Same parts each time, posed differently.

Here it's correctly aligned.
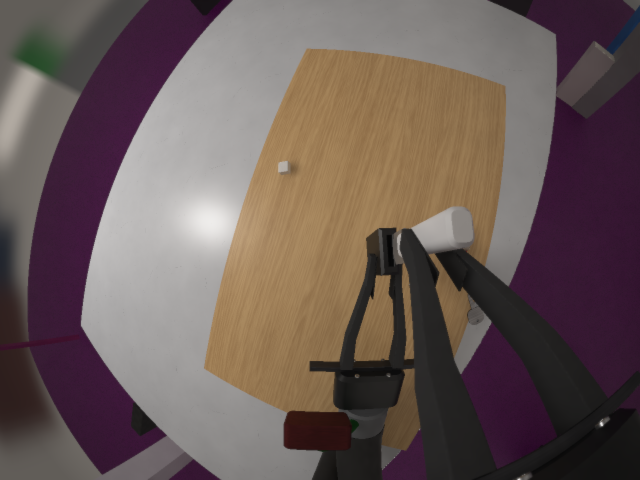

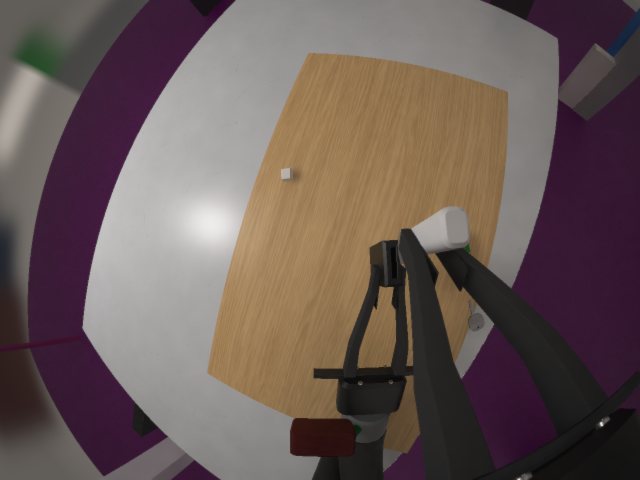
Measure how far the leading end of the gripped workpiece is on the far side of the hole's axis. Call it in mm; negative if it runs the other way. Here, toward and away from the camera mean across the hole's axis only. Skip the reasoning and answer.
2.4

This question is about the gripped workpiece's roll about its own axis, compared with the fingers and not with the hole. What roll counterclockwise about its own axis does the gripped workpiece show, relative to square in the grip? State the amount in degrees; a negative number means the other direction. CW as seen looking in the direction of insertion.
0

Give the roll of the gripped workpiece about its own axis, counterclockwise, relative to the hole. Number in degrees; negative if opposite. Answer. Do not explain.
0
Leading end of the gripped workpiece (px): (398, 249)
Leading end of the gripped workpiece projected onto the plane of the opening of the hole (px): (394, 250)

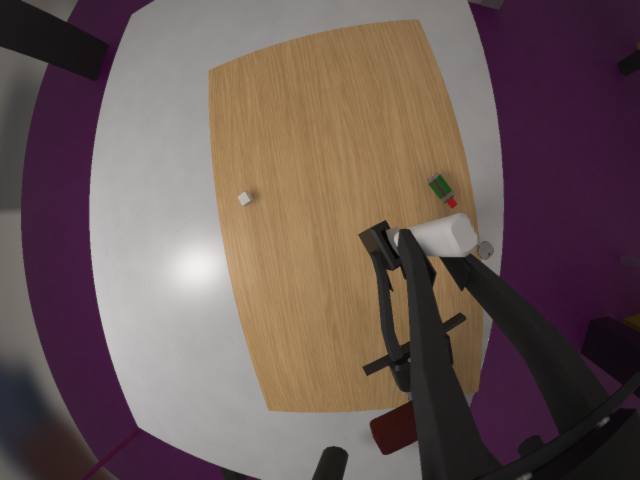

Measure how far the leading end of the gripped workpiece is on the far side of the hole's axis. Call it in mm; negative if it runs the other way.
-1.0

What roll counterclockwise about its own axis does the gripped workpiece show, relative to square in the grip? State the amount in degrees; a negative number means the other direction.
27

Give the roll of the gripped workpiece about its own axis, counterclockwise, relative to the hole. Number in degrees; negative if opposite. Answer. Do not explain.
0
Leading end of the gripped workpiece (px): (391, 244)
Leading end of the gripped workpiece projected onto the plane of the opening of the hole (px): (389, 244)

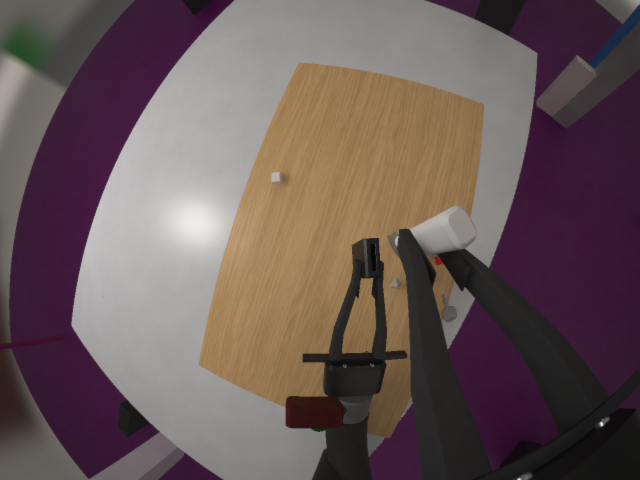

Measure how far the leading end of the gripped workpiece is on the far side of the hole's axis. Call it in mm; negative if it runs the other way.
2.9

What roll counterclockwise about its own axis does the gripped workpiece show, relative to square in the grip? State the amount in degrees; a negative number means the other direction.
29

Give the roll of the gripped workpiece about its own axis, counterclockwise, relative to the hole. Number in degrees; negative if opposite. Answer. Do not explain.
29
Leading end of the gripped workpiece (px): (393, 249)
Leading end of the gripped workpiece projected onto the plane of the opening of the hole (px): (375, 254)
